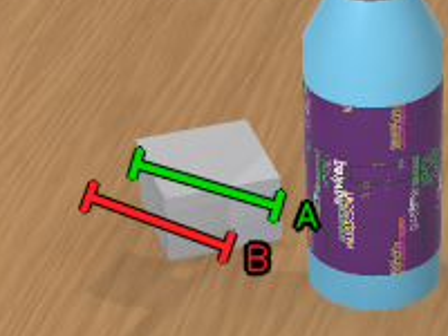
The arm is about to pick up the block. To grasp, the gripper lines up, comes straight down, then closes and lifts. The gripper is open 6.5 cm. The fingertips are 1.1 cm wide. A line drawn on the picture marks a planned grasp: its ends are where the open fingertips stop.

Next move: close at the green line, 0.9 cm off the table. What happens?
A finger hits the block on the way in.
